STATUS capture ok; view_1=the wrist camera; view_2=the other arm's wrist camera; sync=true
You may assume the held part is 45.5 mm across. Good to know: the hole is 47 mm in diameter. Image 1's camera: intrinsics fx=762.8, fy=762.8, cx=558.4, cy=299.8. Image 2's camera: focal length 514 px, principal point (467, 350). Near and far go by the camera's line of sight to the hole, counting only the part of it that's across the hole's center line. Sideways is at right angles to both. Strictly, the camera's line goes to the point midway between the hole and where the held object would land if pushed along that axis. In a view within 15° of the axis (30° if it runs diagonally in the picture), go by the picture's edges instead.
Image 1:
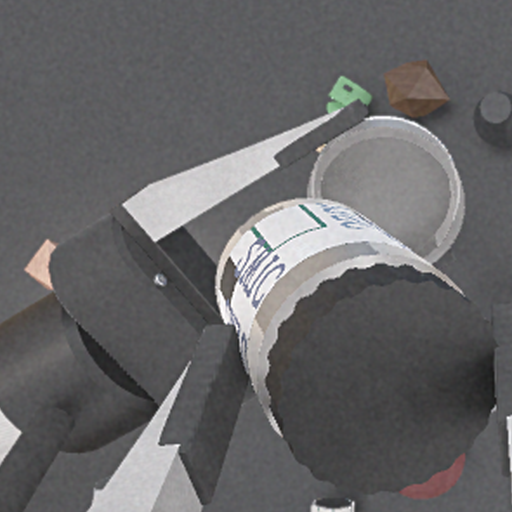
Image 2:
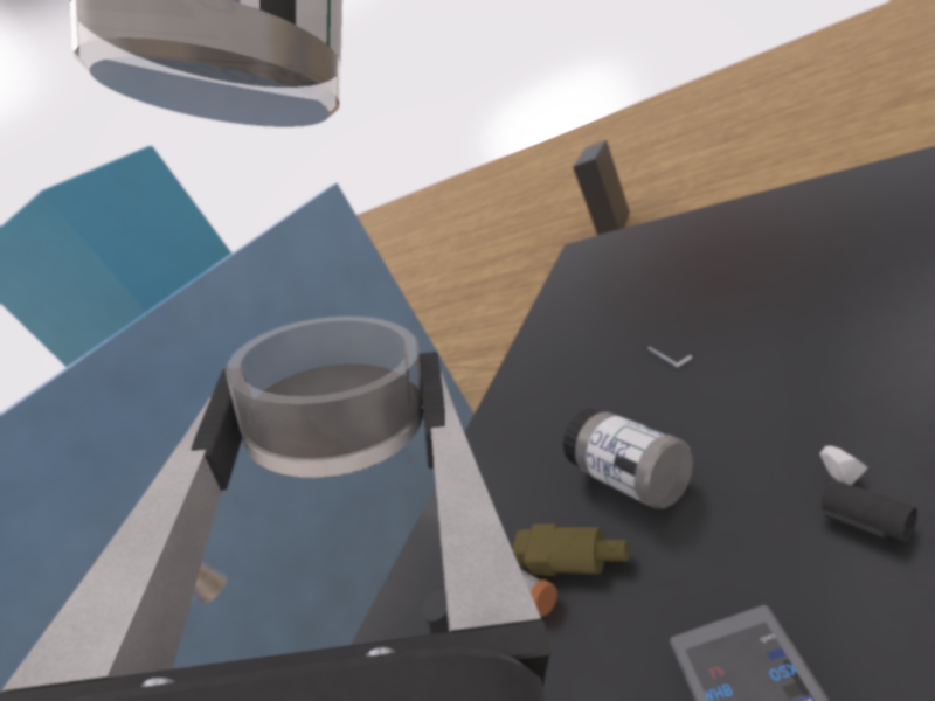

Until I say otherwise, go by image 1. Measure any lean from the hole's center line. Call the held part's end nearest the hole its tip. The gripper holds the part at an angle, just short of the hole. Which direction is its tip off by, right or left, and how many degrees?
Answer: Left, 16.9 degrees
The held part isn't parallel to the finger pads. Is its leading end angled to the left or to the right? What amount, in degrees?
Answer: 23.8 degrees left
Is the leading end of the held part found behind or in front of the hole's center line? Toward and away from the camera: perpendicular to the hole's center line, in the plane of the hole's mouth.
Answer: Behind
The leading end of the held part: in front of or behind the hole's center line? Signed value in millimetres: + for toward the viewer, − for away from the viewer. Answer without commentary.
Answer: -6
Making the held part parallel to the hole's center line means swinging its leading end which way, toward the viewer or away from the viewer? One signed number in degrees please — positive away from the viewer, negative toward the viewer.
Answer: -5.8
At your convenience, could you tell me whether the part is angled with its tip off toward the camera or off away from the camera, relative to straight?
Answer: Away
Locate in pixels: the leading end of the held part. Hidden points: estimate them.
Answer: (307, 281)
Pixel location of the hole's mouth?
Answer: (387, 204)
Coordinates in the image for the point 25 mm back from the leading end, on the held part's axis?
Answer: (331, 310)
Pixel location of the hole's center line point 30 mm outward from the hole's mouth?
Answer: (388, 229)
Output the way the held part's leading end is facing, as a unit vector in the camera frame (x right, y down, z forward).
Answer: [-0.50, -0.30, 0.82]
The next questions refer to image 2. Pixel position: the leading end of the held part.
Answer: (220, 99)
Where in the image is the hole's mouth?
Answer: (326, 353)
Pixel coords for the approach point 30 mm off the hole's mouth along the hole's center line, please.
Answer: (310, 252)
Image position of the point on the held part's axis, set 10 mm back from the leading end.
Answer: (219, 43)
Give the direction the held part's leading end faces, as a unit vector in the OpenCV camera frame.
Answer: [-0.07, 0.98, 0.17]
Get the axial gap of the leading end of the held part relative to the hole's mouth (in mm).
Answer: 67
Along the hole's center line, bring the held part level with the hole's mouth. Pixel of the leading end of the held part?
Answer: (281, 390)
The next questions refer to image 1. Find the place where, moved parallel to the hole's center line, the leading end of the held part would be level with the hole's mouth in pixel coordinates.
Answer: (324, 213)
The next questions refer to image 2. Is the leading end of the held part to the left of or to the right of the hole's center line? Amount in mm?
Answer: 13 mm left
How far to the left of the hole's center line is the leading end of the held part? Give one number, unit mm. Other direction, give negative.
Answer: 13
